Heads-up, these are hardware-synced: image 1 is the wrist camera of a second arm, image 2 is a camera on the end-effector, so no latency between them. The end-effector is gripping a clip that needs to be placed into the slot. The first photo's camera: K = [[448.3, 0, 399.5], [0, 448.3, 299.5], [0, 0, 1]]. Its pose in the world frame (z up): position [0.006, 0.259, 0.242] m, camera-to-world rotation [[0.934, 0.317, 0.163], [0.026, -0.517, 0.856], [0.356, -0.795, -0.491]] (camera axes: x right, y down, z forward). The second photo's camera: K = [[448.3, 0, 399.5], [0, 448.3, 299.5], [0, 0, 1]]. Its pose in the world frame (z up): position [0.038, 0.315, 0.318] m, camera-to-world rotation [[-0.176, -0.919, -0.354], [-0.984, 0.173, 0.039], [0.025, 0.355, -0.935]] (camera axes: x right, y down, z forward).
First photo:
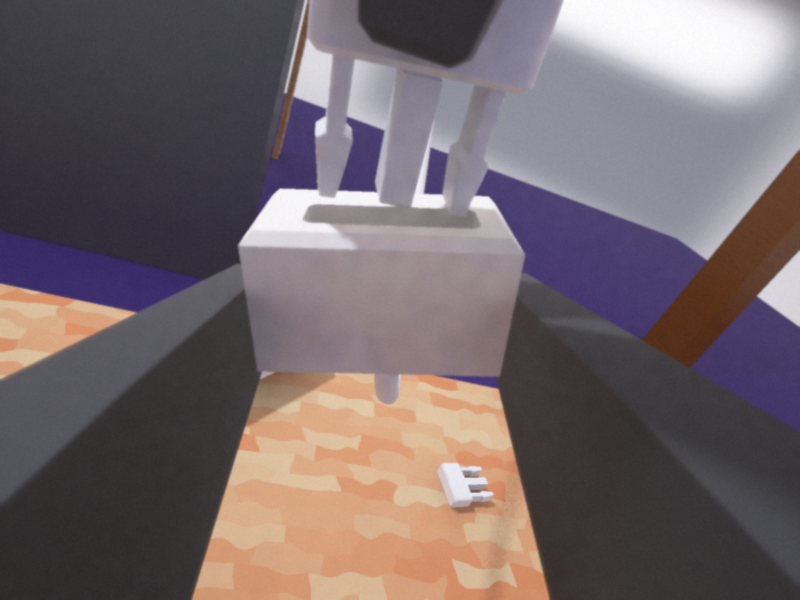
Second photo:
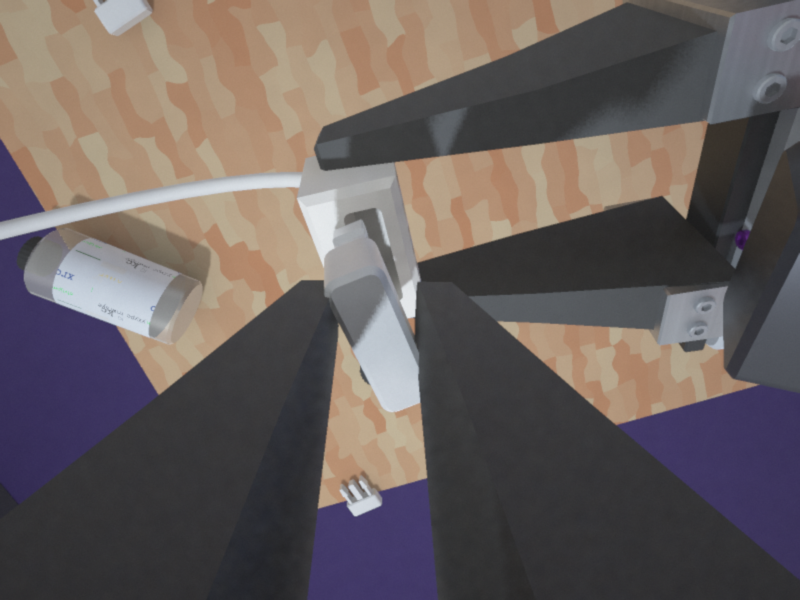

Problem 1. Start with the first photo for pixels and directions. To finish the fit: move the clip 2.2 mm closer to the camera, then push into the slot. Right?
No. Tilt the clip's tail end 10° left and 6° farther from the camera, pivoting on its leading end. Roll it 7° clockwise, as seen from its tail end. Then make that move, and push it straight in.
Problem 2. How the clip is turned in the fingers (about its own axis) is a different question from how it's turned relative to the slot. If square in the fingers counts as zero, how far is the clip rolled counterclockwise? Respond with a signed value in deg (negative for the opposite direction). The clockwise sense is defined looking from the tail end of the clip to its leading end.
22
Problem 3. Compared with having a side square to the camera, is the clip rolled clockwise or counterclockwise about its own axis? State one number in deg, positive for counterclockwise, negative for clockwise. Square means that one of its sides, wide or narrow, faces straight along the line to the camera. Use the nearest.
12
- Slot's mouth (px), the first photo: [392, 215]
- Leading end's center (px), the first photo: [392, 196]
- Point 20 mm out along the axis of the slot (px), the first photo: [397, 65]
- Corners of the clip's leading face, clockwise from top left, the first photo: [319, 176], [456, 196], [465, 217], [318, 196]
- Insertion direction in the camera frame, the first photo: [-0.04, 0.85, 0.52]
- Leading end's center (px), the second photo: [366, 268]
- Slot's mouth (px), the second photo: [375, 260]
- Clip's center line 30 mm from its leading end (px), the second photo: [382, 341]
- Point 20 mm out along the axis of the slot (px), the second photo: [379, 318]
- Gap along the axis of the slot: 2.2 mm
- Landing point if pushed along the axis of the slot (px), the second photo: [366, 263]
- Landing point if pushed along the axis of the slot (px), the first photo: [391, 210]
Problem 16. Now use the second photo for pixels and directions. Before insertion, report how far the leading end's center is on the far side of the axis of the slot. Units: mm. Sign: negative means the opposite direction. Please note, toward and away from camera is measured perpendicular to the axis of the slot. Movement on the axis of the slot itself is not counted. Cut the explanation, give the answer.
0.5
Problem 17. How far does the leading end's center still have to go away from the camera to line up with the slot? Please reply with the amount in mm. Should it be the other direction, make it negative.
-0.5
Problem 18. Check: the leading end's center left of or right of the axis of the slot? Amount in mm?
Left, 2.1 mm
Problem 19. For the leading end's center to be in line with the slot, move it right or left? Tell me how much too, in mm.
Right, 2.1 mm
